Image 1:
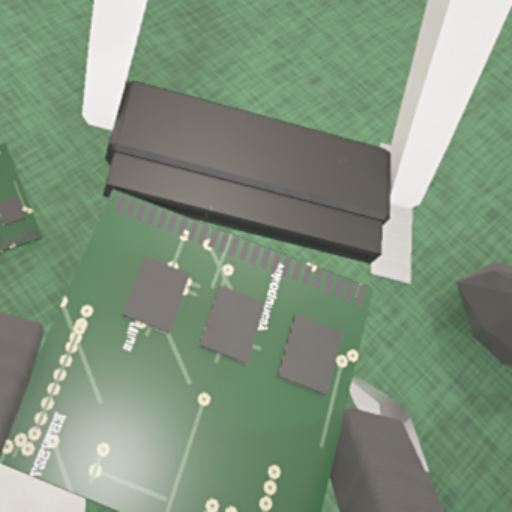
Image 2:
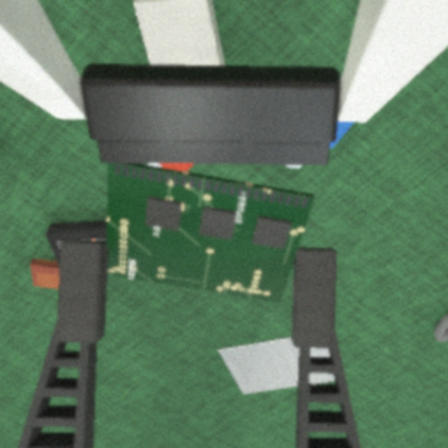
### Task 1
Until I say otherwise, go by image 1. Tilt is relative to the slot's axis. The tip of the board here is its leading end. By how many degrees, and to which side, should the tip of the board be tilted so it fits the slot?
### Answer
10° to the left
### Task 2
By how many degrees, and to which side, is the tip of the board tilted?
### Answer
10° to the right
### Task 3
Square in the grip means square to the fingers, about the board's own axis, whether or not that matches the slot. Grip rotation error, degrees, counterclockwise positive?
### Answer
+5°
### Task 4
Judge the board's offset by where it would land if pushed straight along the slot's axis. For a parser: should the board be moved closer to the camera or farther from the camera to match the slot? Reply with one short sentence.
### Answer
It should be moved farther from the camera.
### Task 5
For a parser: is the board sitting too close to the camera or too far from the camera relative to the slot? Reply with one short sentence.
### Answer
It is too close to the camera.
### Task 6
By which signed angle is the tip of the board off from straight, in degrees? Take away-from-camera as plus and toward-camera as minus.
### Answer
-5°
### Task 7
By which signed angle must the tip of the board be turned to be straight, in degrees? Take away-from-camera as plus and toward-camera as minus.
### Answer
+5°
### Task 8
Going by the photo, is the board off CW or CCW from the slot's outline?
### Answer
It's off 4° CCW.
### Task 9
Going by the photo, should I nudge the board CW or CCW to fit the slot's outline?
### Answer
Nudge it 4° CW.
